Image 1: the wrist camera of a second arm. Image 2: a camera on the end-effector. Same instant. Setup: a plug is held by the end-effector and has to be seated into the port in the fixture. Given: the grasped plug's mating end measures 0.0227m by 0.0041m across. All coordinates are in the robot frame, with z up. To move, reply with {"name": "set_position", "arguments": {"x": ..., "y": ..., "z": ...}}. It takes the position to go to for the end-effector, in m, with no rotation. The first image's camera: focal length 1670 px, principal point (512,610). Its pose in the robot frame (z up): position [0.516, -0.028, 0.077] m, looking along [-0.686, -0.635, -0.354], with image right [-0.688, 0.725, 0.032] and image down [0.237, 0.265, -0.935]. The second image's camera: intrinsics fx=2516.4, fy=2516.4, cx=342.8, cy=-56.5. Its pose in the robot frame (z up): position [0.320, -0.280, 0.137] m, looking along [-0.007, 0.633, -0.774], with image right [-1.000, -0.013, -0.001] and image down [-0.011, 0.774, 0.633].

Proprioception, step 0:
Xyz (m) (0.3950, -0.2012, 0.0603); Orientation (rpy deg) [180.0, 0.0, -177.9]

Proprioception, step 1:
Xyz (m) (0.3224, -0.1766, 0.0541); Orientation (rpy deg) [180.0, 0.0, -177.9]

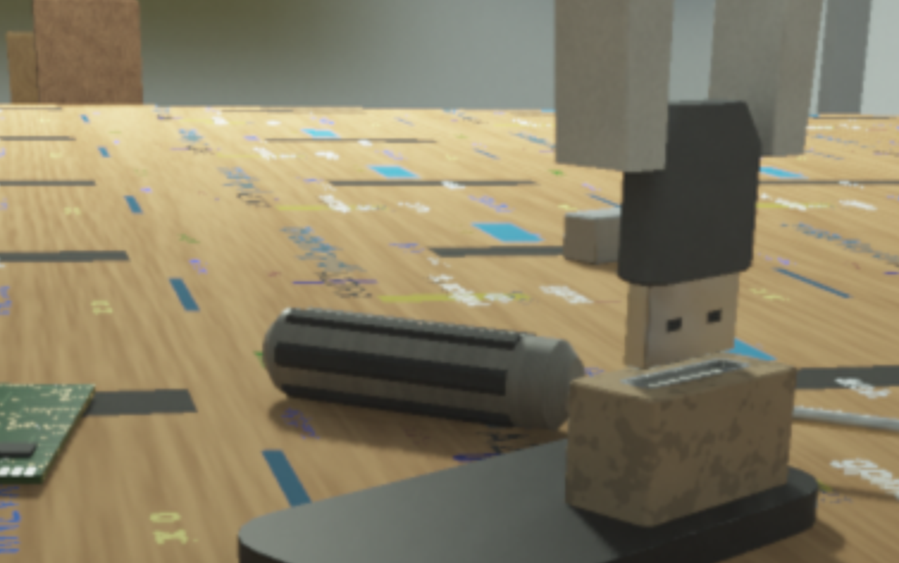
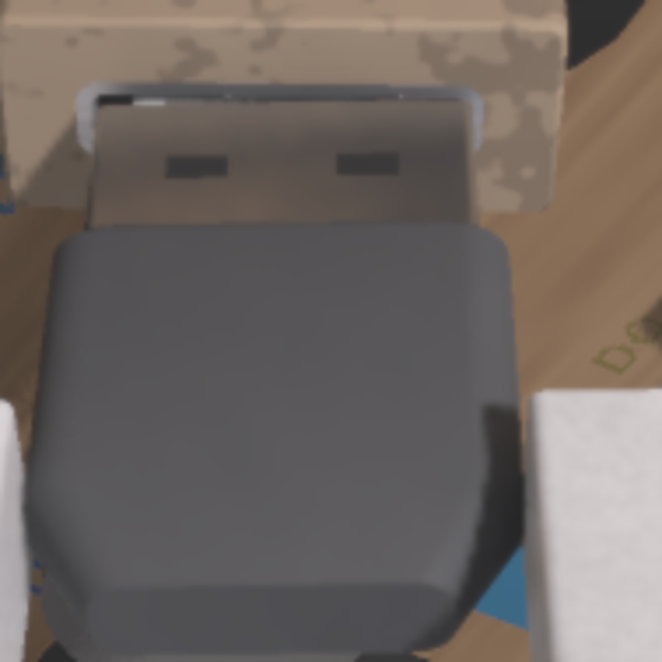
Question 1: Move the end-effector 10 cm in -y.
{"name": "set_position", "arguments": {"x": 0.3224, "y": -0.2766, "z": 0.0541}}
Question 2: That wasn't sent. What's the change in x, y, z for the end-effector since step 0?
(-0.0726, 0.0246, -0.0062)
